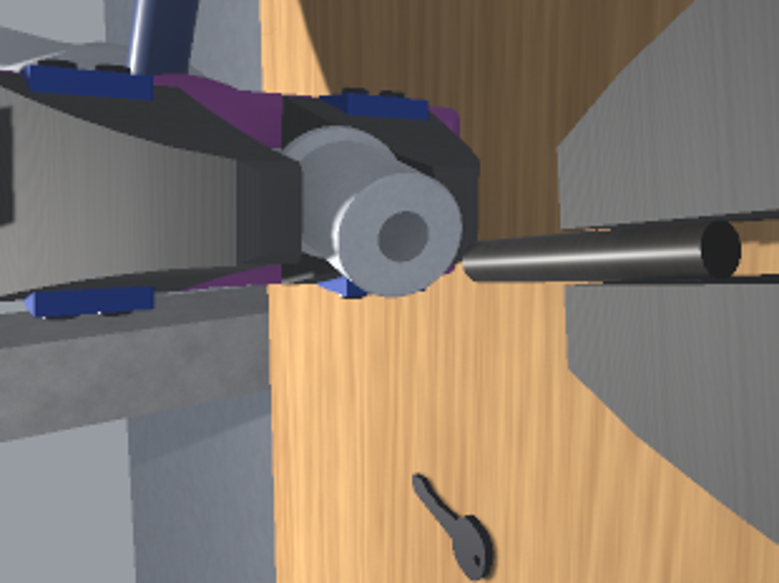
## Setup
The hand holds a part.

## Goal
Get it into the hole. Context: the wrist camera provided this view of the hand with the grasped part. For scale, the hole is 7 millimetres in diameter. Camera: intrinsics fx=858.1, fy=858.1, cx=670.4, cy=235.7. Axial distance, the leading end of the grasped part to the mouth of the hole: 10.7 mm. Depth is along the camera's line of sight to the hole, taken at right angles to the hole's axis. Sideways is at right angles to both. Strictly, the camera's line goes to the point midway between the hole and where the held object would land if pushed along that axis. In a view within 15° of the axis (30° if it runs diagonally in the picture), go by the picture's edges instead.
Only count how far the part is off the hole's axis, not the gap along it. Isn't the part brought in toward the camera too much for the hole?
No

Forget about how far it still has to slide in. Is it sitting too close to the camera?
No

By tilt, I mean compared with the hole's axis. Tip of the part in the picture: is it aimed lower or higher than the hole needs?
lower
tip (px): [481, 261]
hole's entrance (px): [403, 236]
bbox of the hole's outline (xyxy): [377, 211, 428, 262]
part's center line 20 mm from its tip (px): [575, 256]
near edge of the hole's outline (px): [383, 223]
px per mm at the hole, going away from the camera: 6.8
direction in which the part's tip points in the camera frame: [-0.68, 0.05, 0.73]
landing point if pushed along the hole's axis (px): [443, 238]
